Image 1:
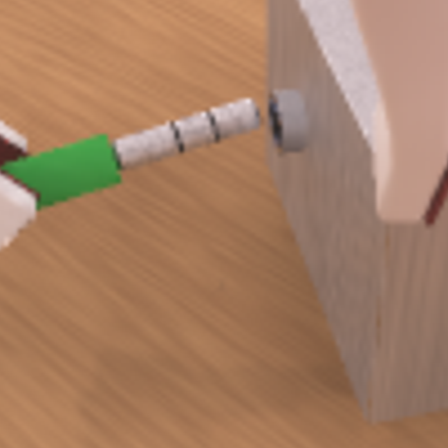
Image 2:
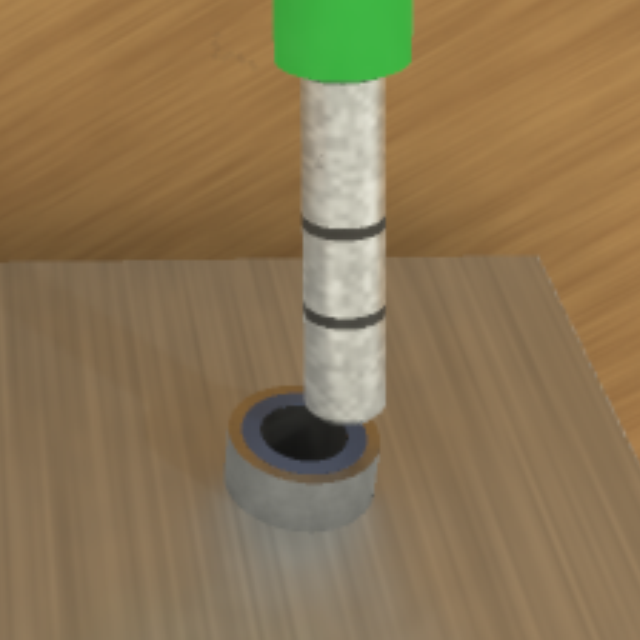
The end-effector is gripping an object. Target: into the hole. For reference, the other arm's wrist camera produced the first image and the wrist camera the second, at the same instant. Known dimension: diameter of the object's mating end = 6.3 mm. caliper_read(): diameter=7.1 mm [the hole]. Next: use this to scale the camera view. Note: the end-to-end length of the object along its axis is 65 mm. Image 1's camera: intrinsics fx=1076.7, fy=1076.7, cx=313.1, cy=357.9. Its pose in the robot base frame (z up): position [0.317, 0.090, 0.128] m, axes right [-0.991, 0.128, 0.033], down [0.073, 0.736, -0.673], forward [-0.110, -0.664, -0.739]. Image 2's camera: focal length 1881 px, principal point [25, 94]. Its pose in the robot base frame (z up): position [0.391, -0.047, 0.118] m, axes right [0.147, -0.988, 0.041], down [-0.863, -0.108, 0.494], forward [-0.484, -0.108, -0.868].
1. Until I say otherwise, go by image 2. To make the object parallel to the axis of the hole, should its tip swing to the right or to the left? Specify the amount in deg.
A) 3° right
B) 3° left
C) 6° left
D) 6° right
C
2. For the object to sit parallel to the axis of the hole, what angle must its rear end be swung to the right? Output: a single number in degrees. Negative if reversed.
6
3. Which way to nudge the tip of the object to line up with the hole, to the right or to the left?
left
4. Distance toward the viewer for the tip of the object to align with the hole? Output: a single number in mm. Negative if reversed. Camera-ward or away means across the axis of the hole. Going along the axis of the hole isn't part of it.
-0.4
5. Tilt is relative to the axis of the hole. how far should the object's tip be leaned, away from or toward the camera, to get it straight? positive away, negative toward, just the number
+8°
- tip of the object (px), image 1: [257, 112]
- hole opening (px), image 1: [275, 123]
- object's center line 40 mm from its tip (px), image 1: [65, 173]
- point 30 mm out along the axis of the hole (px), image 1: [125, 142]
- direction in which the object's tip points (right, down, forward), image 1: [0.94, -0.33, 0.12]
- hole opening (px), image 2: [304, 433]
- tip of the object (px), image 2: [345, 411]
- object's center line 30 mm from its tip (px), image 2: [342, 58]
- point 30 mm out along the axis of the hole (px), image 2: [339, 113]
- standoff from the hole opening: 3.1 mm
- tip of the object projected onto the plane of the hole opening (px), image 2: [341, 441]
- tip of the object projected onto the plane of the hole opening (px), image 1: [272, 110]
